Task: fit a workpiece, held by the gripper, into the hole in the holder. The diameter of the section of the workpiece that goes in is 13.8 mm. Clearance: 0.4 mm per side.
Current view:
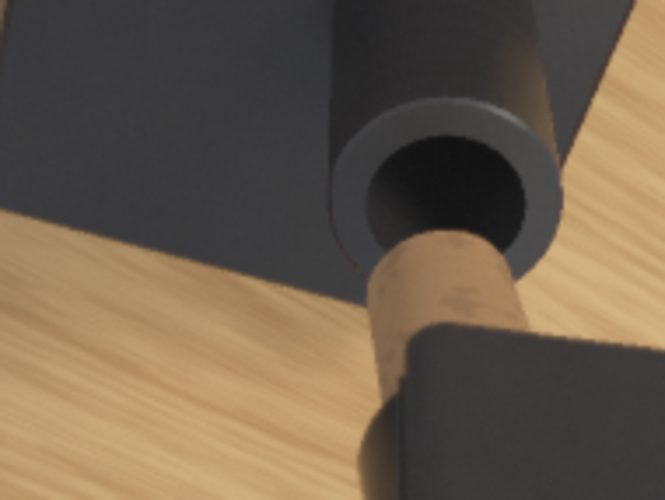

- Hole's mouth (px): [446, 207]
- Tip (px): [439, 293]
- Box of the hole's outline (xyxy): [365, 135, 526, 275]
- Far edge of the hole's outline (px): [450, 275]
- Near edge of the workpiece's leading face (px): [435, 231]
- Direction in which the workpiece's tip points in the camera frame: [-0.18, -0.71, 0.68]
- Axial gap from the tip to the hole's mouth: 11.7 mm
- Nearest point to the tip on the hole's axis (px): [451, 280]
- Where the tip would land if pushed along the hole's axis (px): [435, 220]

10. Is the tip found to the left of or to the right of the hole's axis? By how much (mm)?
Left, 1.1 mm

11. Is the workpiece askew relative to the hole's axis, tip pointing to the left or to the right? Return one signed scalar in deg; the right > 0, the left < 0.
-6

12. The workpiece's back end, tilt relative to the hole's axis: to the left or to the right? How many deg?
Right, 6°

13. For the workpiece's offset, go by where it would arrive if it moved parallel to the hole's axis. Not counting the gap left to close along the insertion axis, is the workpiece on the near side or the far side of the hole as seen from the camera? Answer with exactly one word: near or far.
far

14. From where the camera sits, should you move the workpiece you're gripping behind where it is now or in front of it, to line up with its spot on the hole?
In front

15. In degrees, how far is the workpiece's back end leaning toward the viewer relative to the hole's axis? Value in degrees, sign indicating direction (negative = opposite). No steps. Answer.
-2
